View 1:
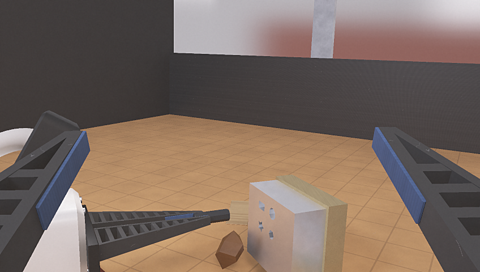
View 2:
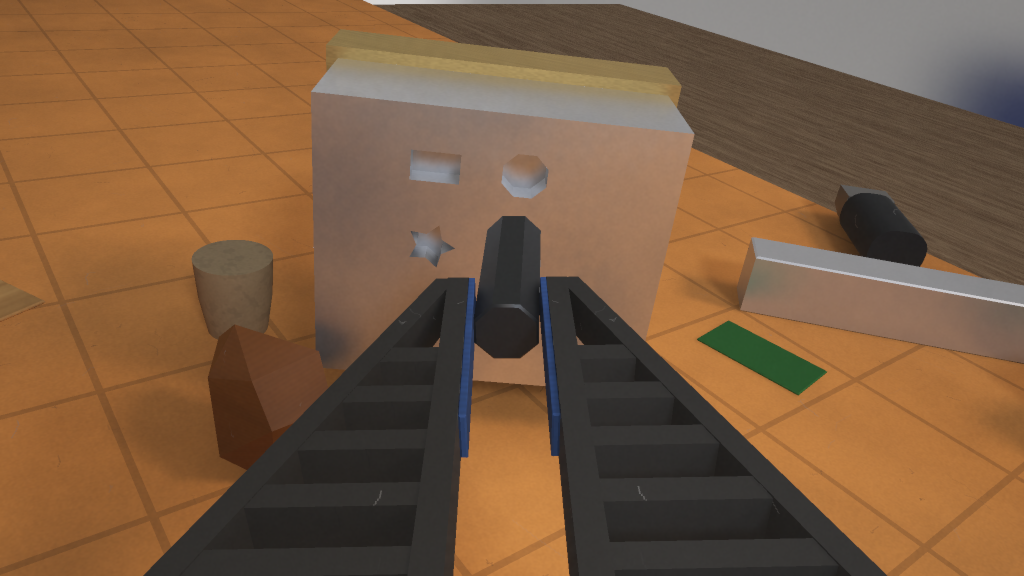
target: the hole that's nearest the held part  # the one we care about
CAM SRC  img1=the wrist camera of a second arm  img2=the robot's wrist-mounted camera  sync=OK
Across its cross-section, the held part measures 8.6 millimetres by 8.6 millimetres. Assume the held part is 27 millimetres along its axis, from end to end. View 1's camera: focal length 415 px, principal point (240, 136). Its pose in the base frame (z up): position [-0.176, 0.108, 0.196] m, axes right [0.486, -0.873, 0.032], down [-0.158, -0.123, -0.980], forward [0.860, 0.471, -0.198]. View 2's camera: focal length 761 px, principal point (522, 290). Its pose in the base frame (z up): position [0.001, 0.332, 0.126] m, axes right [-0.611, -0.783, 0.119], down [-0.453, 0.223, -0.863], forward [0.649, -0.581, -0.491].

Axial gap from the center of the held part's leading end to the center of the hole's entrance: 37.1 mm
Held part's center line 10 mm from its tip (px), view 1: (216, 216)
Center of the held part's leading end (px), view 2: (514, 239)

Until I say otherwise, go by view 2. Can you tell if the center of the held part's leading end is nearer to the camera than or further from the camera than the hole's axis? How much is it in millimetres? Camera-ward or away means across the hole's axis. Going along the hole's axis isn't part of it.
Nearer, 3.9 mm

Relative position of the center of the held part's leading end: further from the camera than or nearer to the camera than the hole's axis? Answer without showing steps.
Nearer
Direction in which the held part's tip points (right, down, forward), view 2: [0.03, -0.51, 0.86]

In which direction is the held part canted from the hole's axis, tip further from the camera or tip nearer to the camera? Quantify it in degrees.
Nearer, 1°
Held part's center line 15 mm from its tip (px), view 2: (510, 285)
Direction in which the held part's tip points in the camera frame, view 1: [0.93, -0.06, 0.36]

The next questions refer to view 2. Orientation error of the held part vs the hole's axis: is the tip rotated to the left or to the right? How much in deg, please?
Right, 3°
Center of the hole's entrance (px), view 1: (272, 213)
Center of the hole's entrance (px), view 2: (525, 176)
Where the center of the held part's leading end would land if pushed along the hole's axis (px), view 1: (270, 208)
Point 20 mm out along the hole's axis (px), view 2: (527, 216)
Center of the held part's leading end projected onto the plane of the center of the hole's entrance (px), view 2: (511, 159)
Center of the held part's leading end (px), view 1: (228, 214)
